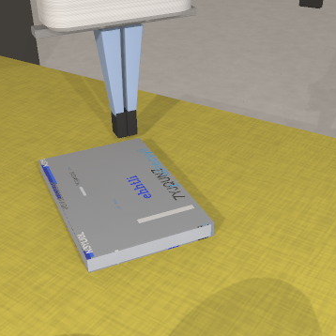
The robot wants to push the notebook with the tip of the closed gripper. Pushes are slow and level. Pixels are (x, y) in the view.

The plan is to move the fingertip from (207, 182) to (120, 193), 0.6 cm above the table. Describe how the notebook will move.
It slides along with almost no turn.
